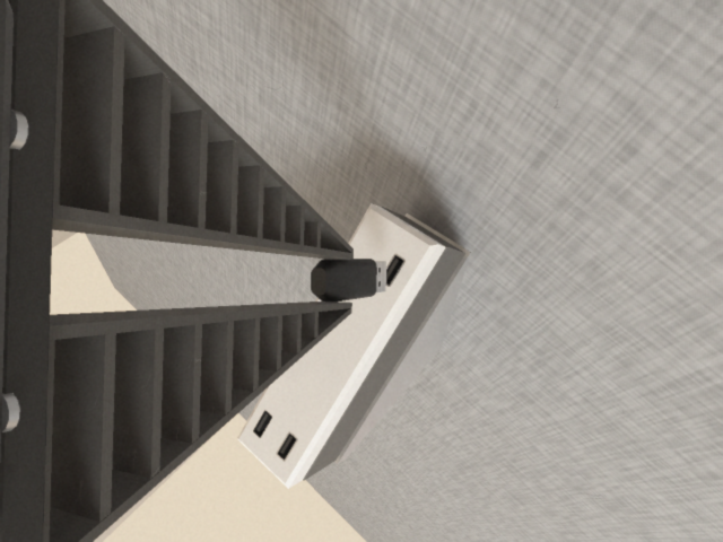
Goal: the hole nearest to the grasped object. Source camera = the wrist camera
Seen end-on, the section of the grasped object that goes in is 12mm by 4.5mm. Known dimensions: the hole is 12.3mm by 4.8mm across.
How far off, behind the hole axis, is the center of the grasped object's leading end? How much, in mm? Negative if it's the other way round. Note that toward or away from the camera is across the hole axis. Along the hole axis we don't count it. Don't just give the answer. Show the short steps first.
Leading end at (381, 276), hole at (392, 270)
Gap along the axis ≈ 10.6 mm
Pushed straight in, it lands at (391, 277)
Its miss has a component of 0.5 px away from the viewer
Scale that way ≈ 2.27 px/mm
Offset = 0.5 / 2.27 = 0.2 mm
=> 0.2

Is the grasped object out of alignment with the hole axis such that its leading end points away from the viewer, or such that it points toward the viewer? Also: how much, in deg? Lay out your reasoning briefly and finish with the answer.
Leading end at (381, 276)
30 mm back along its center line: (340, 279)
If it were straight, that would be at (347, 272)
The difference has a component of 6.6 px away from the viewer
At about 2.63 px/mm, that's 6.6 / 2.63 = 2.5 mm
Its rear end leans asin(2.5 / 30) = 5° that way, so its leading end points toward the viewer
=> toward, 5°

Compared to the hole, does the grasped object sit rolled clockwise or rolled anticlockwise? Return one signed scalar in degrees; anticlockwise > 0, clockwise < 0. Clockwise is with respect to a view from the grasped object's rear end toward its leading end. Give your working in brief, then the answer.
Across its leading end, its midline runs from (381, 291) to (381, 261)
Matched to the hole, that would run from (374, 289) to (388, 263)
So it's rolled about 31° anticlockwise
=> 31

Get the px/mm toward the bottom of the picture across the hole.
2.4
